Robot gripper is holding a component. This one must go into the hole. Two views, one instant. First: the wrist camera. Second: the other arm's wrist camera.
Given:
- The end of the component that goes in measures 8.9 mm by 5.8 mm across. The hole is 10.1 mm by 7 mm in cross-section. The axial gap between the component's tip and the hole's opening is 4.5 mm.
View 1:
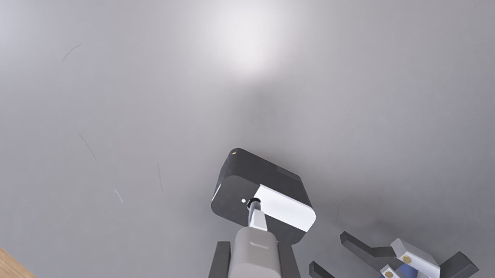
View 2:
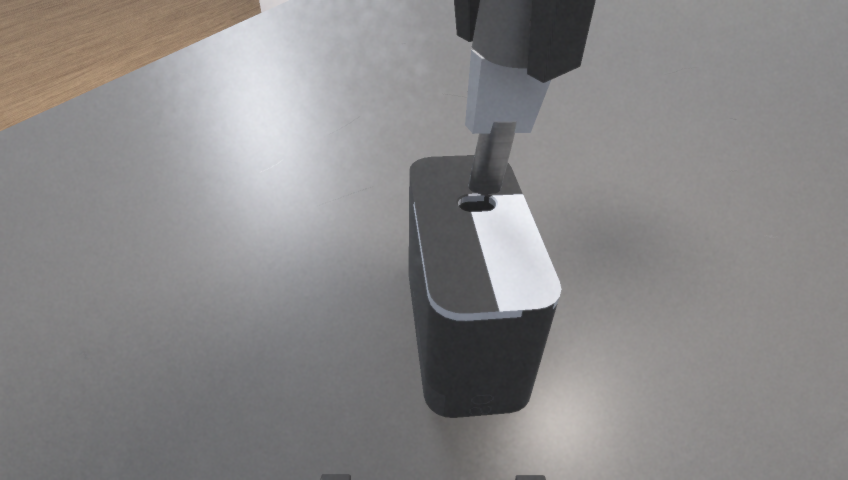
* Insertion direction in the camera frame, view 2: [-0.02, 0.75, 0.66]
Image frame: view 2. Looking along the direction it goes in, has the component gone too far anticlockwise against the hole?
Yes
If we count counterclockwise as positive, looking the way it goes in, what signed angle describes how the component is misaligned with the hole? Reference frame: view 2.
12°
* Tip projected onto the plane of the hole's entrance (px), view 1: (255, 203)
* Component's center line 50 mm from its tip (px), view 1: (253, 277)
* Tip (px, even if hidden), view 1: (255, 207)
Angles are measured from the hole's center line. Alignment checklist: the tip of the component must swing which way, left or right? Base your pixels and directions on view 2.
right
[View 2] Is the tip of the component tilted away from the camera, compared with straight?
No
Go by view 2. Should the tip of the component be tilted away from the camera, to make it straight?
Yes
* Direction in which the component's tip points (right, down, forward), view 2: [-0.13, 0.81, 0.58]
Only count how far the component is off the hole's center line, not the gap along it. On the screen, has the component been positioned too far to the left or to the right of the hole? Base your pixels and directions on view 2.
It has been positioned too far to the right.
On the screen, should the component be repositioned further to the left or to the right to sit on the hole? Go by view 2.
It should be repositioned further to the left.
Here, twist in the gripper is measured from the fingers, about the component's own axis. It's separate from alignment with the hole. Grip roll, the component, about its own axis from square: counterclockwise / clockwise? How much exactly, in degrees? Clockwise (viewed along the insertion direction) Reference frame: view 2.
Clockwise, 16°
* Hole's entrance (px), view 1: (254, 205)
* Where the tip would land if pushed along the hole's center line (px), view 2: (482, 202)
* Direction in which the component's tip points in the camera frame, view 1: [0.04, -0.19, 0.98]
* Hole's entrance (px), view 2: (477, 202)
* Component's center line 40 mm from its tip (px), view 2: (521, 27)
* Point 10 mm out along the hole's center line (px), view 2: (481, 170)
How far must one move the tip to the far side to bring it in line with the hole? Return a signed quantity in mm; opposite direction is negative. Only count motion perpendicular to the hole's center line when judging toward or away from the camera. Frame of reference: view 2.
-0.4
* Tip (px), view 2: (484, 188)
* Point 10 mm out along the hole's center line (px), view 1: (254, 216)
